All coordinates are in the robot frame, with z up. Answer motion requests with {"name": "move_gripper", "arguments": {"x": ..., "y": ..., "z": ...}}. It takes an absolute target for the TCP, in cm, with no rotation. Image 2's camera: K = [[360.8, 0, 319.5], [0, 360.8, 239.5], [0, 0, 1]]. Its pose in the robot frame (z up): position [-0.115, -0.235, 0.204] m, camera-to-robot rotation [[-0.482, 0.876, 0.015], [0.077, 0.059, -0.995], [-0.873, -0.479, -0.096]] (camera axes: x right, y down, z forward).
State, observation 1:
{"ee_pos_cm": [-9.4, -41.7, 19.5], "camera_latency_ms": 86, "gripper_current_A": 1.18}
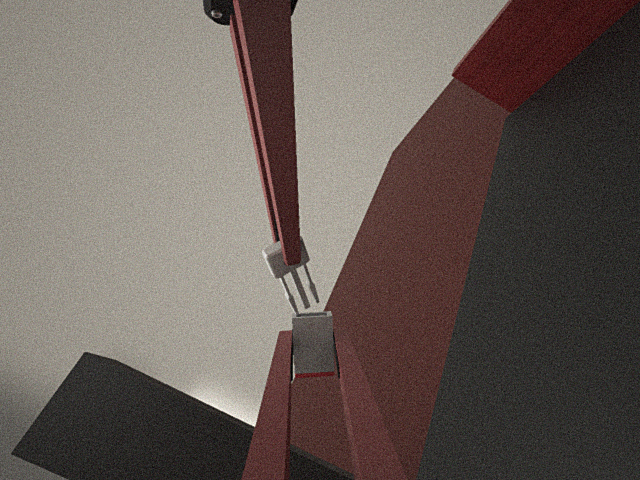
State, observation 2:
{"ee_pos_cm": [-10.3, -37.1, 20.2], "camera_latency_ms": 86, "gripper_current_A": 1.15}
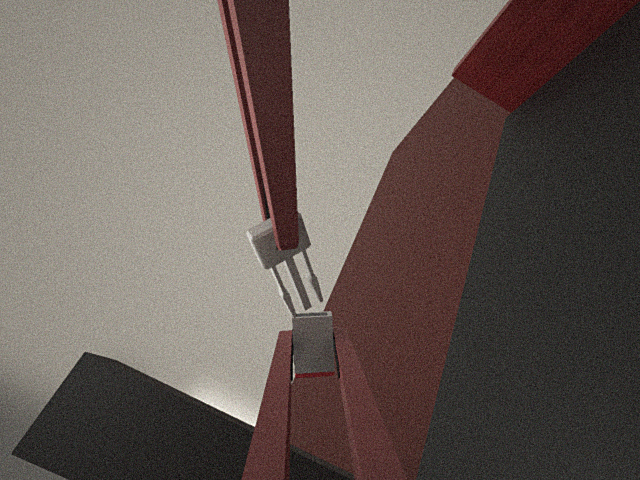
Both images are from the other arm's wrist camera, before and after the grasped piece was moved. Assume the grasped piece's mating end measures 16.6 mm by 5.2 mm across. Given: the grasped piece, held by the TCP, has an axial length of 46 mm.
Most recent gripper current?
1.15 A
